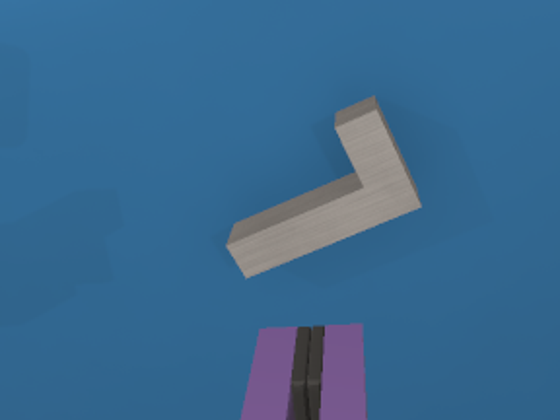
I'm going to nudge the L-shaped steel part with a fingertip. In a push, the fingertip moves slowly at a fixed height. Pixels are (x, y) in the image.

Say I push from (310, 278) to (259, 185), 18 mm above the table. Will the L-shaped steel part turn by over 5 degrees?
Yes
